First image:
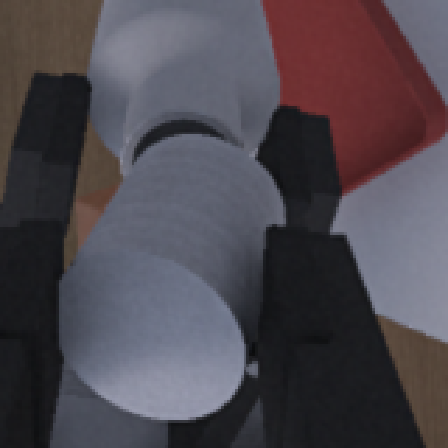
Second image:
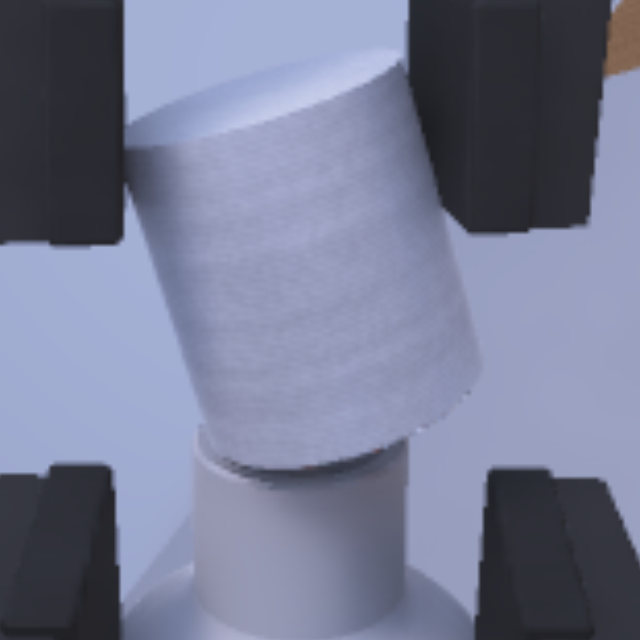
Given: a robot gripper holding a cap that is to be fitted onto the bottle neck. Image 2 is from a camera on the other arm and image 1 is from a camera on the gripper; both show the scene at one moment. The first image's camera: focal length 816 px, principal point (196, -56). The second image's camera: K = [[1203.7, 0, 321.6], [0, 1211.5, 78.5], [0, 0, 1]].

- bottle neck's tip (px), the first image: (183, 163)
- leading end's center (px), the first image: (204, 206)
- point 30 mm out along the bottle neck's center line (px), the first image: (183, 312)
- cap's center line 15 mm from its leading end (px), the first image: (174, 273)
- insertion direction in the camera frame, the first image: [-0.02, -0.33, 0.94]
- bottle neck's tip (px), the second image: (301, 435)
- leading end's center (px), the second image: (345, 392)
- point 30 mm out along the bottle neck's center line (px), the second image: (305, 96)
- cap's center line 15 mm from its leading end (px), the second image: (296, 227)
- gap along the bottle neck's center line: 0.005 m
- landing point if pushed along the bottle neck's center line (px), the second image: (344, 451)
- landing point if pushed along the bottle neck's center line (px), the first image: (203, 184)

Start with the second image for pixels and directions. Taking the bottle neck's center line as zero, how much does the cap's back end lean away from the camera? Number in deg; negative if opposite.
-2

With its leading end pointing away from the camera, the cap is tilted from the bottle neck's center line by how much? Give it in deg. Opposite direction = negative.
2

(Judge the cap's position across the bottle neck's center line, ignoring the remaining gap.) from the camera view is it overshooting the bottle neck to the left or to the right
to the right

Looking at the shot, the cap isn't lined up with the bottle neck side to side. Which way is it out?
Right

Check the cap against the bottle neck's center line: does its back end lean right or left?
left

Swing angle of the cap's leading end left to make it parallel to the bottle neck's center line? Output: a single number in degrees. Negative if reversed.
17

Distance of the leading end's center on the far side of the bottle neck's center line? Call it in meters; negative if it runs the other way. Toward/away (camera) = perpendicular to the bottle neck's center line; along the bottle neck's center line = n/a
-0.003

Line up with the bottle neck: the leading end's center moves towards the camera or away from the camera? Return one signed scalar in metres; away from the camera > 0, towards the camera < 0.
0.003
